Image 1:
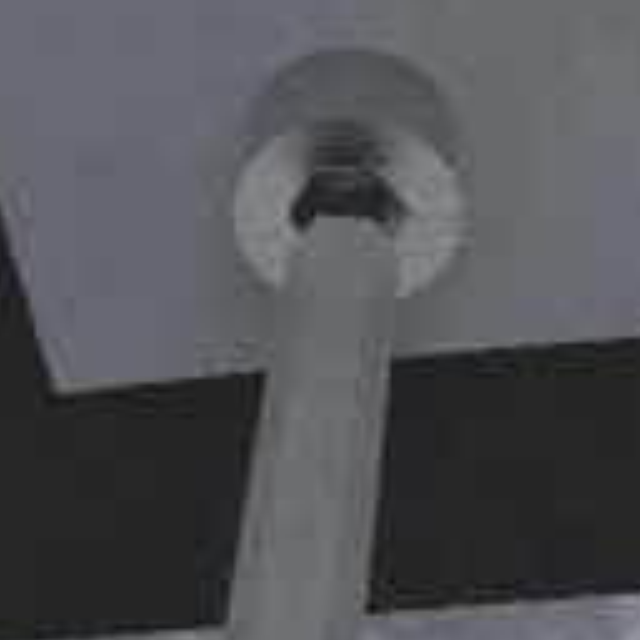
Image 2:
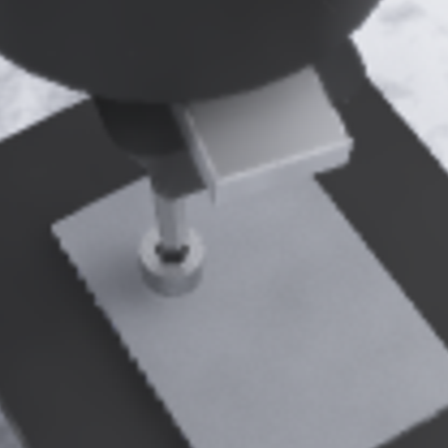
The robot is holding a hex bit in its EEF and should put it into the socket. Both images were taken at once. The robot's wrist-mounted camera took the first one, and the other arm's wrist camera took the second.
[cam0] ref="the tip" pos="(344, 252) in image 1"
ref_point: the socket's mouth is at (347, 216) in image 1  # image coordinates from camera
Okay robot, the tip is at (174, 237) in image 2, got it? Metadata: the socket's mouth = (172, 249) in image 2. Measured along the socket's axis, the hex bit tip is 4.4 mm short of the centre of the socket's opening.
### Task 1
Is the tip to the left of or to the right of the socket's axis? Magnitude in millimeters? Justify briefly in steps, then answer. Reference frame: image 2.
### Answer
Tip at (174, 237), socket at (172, 249)
Gap along the axis ≈ 4.4 mm
Pushed straight in, it lands at (174, 248)
Its miss has a component of 2.5 px right
Scale that way ≈ 4.96 px/mm
Offset = 2.5 / 4.96 = 0.5 mm
Answer: Right, 0.5 mm

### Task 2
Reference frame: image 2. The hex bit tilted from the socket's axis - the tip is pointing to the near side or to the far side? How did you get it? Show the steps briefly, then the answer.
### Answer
Tip at (174, 237)
10 mm back along its center line: (170, 211)
If it were straight, that would be at (174, 212)
The difference has a component of 1.7 px to the far side
At about 4.47 px/mm, that's 1.7 / 4.47 = 0.4 mm
Its back end leans asin(0.4 / 10) = 2° that way, so its tip points to the near side
Answer: Near side

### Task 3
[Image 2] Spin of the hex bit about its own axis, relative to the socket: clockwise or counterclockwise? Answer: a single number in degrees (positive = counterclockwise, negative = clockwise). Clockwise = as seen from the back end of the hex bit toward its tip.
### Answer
-11

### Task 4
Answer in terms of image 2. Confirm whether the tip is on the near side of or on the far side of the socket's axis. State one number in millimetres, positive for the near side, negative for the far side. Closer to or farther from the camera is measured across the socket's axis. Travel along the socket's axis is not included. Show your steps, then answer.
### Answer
Image 2: tip at (174, 237), socket at (172, 249)
Image 1: tip at (344, 252), socket at (347, 216)
Let g be the gap along the axis, d the offset away from image 2's camera, and s the offset to the right in image 2
s ≈ 0.5 mm
In image 2 it looks 2.4 mm out along the axis: 0.48 g + 0.88 d = 2.4
In image 1 it looks 2.0 mm out along the axis: 0.55 g - 0.31 d - 0.78 s = 2.0
Solving: g = 4.5 mm, d = 0.3 mm
Answer: -0.3
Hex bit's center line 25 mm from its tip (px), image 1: (298, 595)
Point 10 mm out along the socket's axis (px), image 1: (344, 321)
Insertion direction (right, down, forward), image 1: [0.03, -0.77, 0.63]
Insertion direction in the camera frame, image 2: [0.06, 0.53, 0.85]
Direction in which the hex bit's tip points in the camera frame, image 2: [0.14, 0.56, 0.82]
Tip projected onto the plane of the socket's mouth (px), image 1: (346, 207)
